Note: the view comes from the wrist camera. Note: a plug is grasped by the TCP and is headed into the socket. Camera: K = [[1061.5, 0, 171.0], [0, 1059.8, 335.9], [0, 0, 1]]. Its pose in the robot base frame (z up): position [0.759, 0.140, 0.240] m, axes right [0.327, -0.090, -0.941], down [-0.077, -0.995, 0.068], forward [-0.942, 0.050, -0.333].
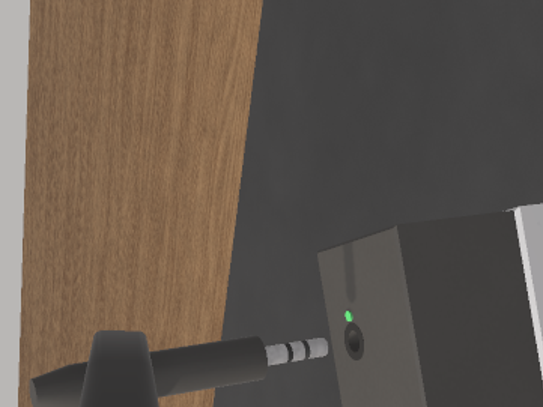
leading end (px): [325, 346]
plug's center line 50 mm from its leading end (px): [67, 389]
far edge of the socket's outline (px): [348, 342]
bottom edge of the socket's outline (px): [355, 352]
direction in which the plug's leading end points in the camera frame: [0.93, -0.14, 0.33]
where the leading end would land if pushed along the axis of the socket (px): [354, 341]

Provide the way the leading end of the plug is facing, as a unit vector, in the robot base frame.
[0.00, 0.07, -1.00]

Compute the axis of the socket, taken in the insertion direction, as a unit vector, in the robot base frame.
[0.00, 0.07, -1.00]

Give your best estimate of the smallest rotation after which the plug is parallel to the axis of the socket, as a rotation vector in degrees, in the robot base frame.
[0, 0, 0]
